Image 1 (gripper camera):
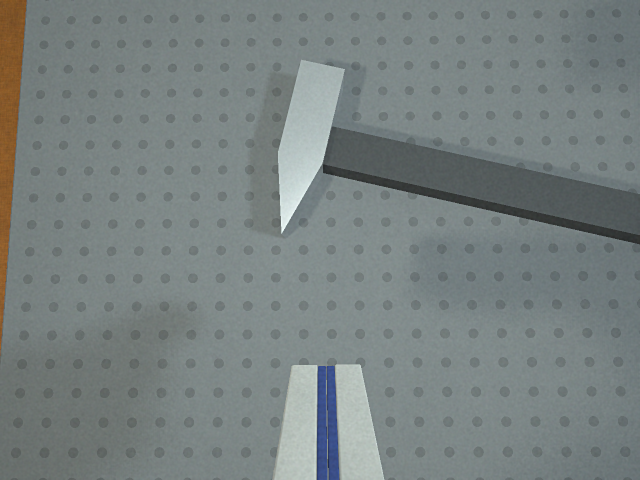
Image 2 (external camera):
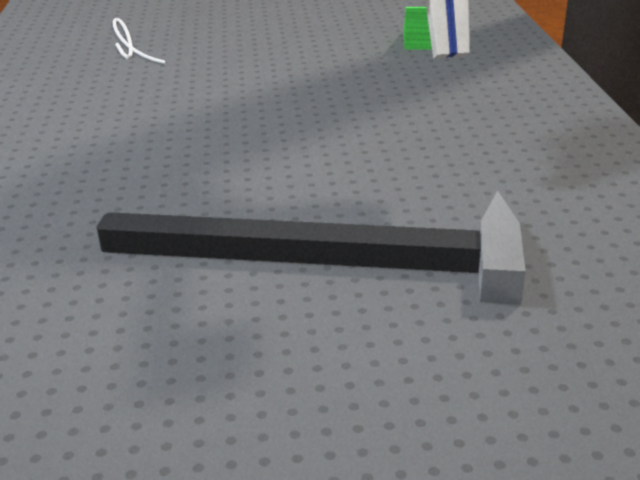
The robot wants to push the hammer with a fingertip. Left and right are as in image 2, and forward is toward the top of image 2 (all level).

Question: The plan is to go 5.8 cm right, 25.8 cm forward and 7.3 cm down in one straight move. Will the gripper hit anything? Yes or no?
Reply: No
